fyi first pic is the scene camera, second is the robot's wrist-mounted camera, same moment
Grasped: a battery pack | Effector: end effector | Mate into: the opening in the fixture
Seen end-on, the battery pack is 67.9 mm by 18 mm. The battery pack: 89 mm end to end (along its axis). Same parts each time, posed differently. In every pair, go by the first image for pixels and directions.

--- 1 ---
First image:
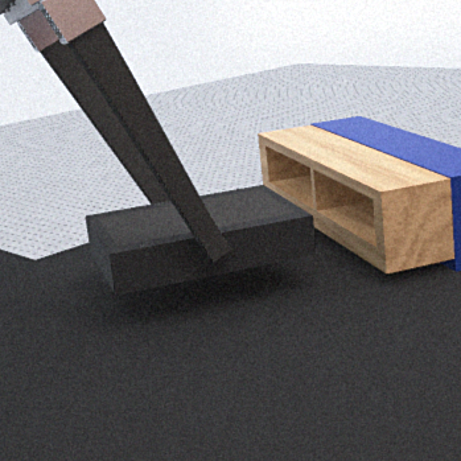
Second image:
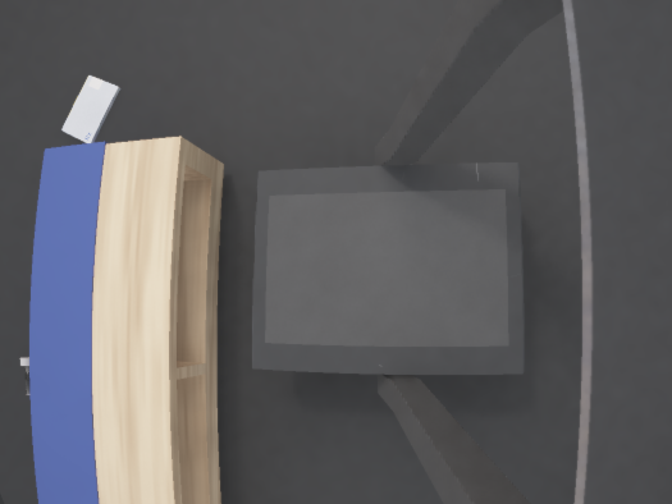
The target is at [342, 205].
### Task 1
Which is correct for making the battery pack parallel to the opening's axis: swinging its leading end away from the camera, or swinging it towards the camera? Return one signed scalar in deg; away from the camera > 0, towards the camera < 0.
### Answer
0
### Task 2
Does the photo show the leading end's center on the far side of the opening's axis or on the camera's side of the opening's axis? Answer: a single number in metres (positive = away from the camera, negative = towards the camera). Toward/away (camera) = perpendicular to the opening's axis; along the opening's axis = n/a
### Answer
0.0010
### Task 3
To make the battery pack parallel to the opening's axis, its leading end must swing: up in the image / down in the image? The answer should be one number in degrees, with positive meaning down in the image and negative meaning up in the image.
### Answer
0

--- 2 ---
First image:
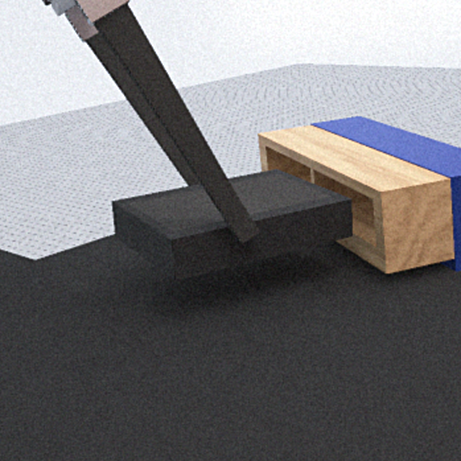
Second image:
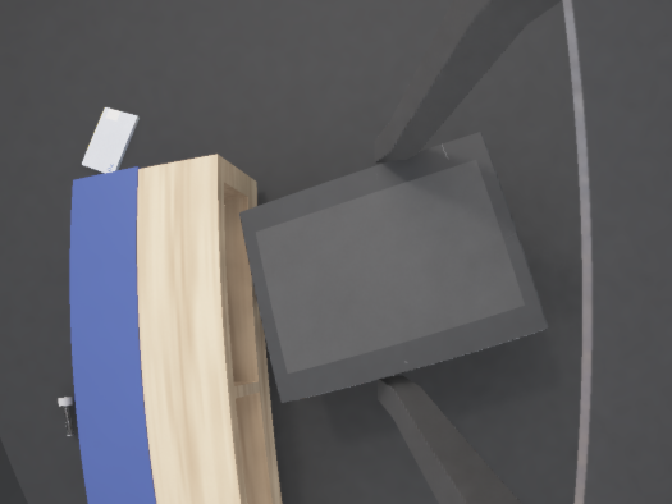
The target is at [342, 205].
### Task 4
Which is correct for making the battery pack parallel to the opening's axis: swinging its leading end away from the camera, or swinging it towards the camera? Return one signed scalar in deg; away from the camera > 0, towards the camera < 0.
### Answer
-11
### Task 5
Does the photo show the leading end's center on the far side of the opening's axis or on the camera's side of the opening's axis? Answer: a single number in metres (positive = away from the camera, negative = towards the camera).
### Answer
0.0081
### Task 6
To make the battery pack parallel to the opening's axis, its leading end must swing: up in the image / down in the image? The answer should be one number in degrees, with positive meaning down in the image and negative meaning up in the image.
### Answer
2

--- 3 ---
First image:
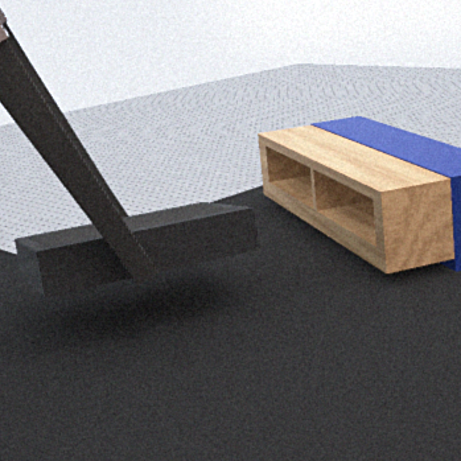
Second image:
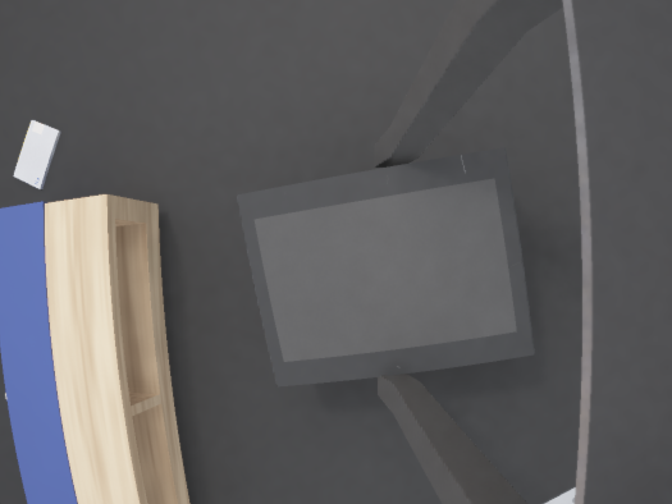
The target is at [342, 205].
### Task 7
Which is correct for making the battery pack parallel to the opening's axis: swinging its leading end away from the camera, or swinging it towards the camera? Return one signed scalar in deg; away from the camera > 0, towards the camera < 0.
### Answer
-4
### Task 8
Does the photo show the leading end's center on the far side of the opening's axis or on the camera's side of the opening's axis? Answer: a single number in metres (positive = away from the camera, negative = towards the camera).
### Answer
-0.0075
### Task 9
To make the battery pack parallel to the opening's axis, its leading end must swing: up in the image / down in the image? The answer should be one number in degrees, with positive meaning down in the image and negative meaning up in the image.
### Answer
1

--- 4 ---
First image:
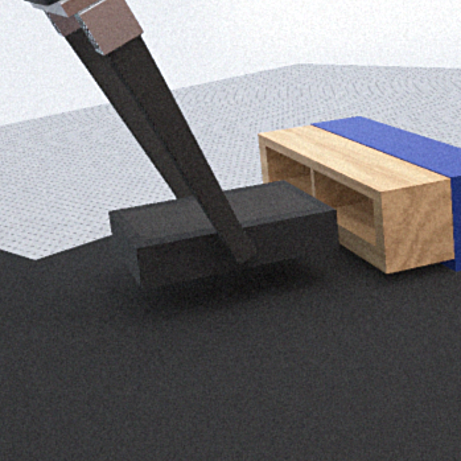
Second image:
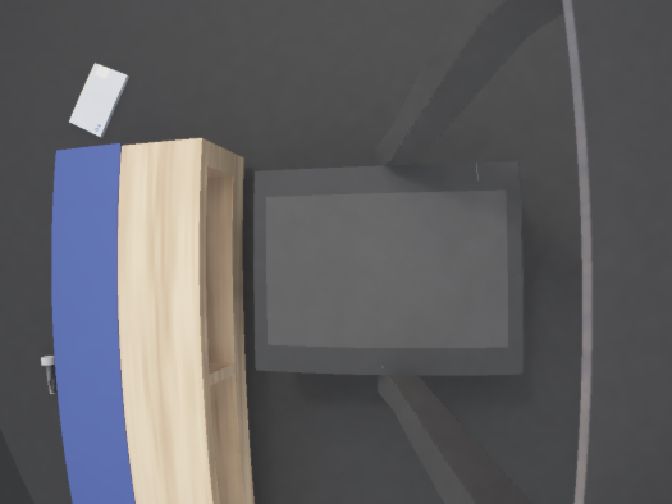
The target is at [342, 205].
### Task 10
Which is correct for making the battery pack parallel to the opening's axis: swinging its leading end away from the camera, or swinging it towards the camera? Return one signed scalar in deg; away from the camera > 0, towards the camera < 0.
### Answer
0
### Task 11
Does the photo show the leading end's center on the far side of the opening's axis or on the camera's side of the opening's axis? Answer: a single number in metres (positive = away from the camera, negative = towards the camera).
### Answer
0.0000
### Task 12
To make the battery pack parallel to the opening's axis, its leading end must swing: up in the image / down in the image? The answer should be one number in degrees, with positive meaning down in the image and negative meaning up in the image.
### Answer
0

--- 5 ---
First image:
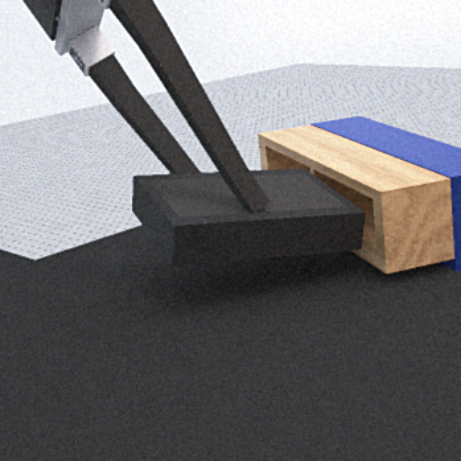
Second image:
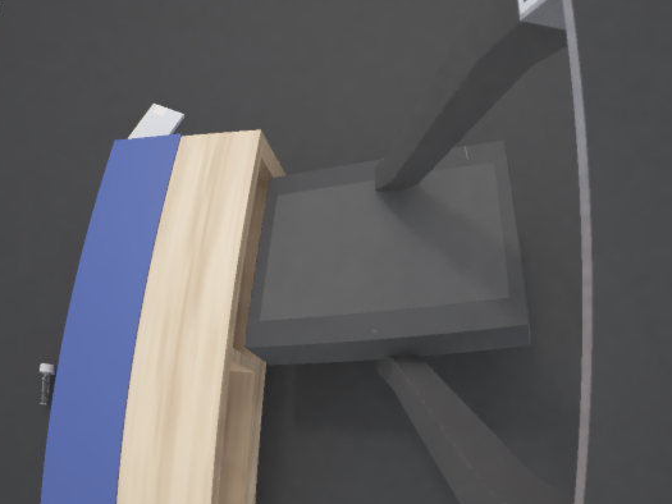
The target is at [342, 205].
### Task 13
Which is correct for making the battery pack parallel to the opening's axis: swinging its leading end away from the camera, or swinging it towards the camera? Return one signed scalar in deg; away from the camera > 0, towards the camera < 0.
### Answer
-5
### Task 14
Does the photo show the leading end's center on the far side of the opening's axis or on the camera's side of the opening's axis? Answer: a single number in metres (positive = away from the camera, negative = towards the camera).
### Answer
0.0036
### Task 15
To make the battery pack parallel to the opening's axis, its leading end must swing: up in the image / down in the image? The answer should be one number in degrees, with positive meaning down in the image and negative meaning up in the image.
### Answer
-7

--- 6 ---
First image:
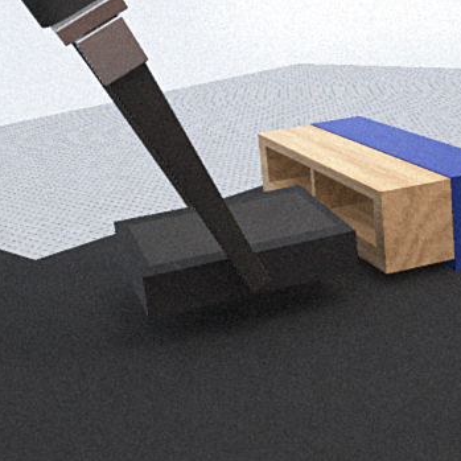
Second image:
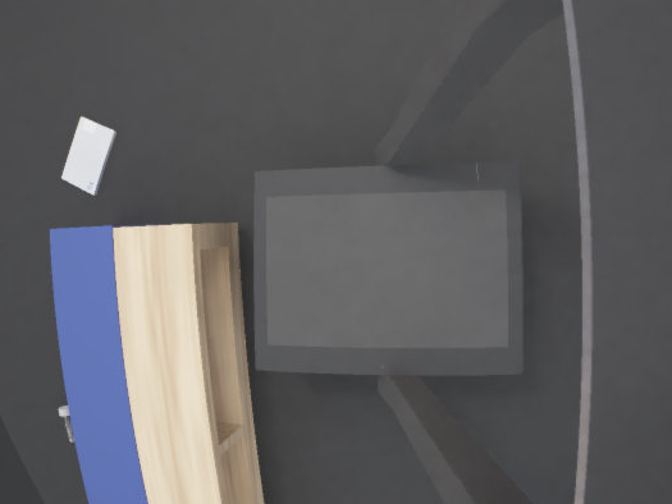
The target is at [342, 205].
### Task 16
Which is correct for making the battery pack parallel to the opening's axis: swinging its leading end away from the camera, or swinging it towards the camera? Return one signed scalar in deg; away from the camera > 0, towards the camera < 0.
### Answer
2
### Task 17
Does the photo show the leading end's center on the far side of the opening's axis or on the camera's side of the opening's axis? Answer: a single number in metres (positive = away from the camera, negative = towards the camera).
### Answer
-0.0267
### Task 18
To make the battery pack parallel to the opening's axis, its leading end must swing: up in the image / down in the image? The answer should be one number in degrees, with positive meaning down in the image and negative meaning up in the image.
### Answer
1
